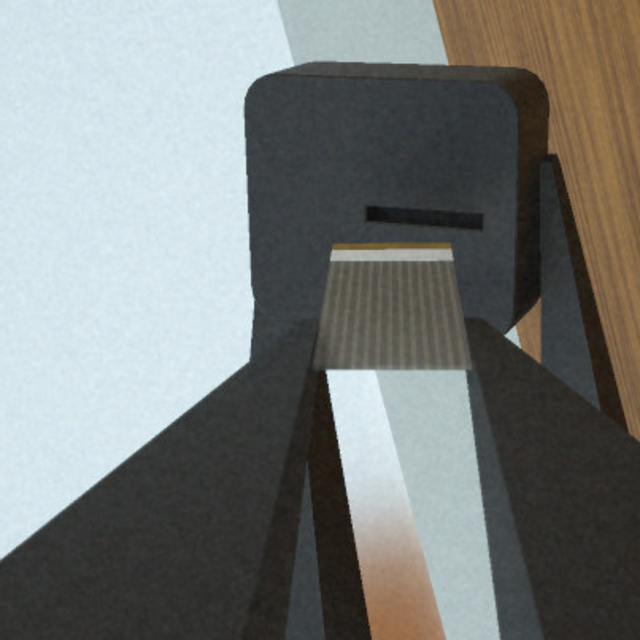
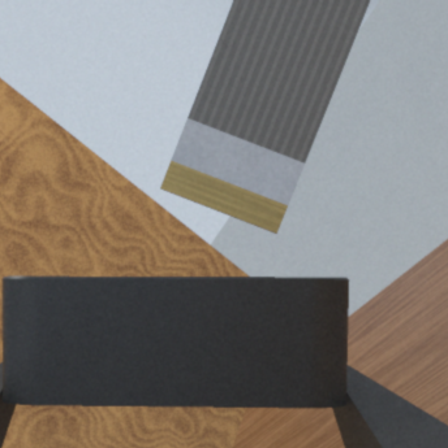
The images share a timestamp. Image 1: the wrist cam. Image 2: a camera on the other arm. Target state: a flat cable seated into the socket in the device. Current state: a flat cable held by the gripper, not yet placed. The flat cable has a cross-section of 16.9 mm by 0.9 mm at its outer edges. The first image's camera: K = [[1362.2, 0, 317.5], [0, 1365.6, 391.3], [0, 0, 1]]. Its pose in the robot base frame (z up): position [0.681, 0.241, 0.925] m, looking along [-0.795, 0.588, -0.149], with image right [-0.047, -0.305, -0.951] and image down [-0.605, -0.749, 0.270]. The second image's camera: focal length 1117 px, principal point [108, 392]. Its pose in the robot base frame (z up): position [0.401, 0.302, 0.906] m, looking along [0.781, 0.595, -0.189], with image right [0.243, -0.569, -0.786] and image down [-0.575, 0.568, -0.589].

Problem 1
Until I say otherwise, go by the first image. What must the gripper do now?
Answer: Swing the flat cable's tail end 21.0° to the left, pivoting on its tip. Move the flat cable 1.5 mm to the right and 2.2 mm toward the top of the picture. Then slide it straight in.
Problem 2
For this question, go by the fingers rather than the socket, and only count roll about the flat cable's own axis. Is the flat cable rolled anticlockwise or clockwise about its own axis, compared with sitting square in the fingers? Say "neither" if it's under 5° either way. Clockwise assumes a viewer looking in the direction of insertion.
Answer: neither
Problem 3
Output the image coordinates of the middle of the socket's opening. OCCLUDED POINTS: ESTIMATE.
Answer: [423, 218]
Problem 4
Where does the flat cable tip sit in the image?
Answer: [391, 246]
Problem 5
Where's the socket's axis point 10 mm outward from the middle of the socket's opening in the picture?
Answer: [399, 233]
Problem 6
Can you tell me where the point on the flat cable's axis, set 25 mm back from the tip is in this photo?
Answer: [391, 291]
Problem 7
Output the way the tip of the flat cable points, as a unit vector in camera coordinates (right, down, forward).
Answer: [0.05, -0.33, 0.94]
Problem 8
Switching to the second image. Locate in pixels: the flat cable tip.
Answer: [218, 211]
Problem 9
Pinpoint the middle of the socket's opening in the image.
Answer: [228, 278]
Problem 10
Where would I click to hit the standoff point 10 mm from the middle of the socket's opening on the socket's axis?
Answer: [229, 204]
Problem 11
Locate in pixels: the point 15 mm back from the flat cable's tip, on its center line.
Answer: [259, 106]
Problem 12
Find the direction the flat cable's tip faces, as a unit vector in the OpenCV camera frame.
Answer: [-0.36, 0.93, 0.09]
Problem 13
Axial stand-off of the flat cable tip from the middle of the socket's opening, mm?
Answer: 9.0 mm
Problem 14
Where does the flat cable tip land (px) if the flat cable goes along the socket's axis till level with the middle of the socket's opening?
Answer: [217, 277]
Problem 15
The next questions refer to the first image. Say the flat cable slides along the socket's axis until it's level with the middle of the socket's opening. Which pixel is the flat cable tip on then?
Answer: [413, 231]
